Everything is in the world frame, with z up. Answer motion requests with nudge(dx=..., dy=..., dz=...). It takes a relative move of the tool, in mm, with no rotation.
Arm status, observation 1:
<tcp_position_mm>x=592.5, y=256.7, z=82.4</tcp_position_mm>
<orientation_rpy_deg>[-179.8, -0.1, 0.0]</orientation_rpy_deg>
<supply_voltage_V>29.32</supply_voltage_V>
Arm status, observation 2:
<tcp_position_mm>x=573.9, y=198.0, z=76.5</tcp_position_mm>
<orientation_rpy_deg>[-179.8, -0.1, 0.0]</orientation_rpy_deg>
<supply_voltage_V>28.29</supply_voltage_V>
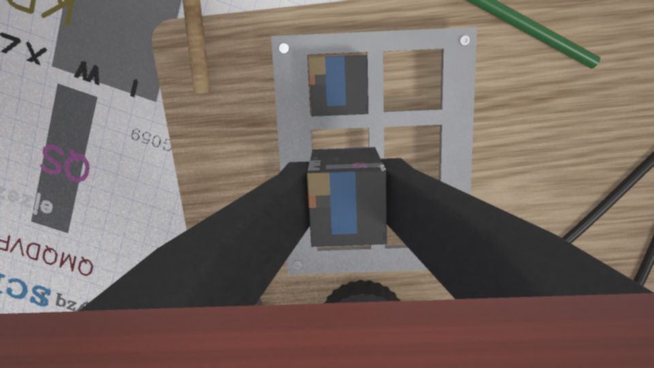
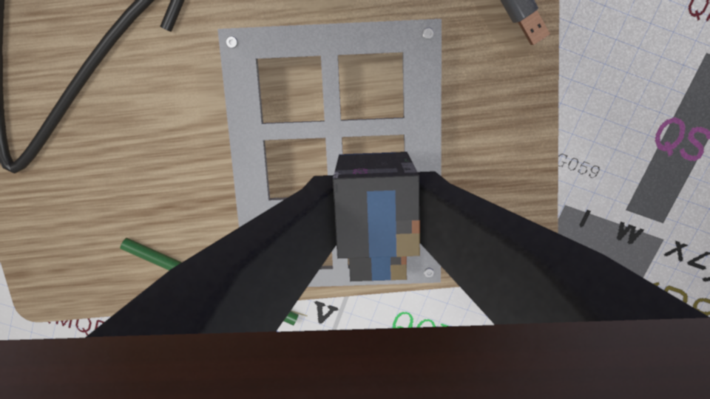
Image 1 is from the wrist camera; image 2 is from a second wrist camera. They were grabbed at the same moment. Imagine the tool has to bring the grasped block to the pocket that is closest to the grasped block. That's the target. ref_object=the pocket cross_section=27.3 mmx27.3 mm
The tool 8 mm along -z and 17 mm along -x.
nudge(dx=-17.0, dy=0.0, dz=-8.0)
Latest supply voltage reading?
28.29 V
